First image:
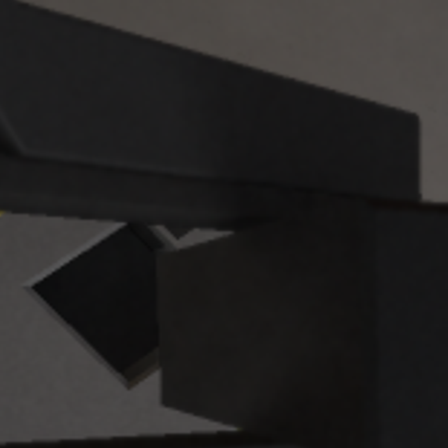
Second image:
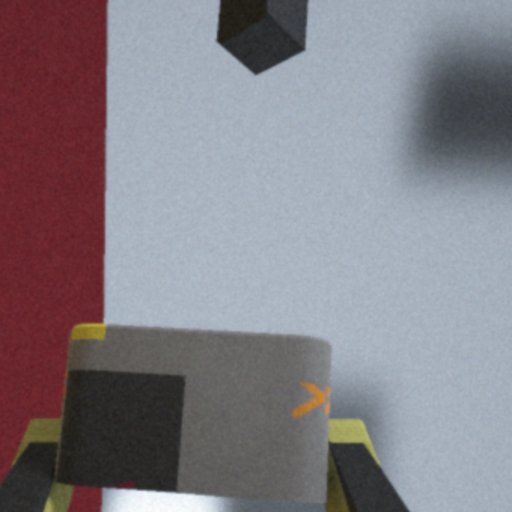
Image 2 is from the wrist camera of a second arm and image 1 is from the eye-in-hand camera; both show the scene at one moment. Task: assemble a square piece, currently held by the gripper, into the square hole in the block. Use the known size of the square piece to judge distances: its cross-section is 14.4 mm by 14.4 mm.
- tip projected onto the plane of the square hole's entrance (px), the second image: (241, 355)

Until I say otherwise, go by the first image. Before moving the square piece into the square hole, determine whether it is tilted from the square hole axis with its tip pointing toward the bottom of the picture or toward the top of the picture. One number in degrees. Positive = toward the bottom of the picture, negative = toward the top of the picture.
0

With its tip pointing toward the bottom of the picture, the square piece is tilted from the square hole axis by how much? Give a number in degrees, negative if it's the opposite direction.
0
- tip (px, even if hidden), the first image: (243, 332)
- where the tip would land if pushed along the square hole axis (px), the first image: (165, 330)
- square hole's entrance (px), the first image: (136, 298)
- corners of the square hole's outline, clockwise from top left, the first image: (30, 286), (142, 212), (234, 308), (129, 383)
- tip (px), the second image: (260, 48)

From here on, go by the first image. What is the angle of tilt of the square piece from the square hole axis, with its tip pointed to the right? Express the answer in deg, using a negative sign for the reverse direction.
-1

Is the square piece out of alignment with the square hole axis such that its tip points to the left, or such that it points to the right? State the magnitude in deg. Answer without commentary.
1° left
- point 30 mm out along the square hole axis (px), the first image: (159, 294)
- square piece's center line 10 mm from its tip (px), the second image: (263, 9)
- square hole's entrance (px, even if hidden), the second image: (215, 354)

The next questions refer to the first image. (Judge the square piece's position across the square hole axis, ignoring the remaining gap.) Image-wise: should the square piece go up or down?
Up

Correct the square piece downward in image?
No

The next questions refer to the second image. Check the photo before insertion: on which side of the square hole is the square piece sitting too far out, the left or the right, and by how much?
The right, 5.5 mm
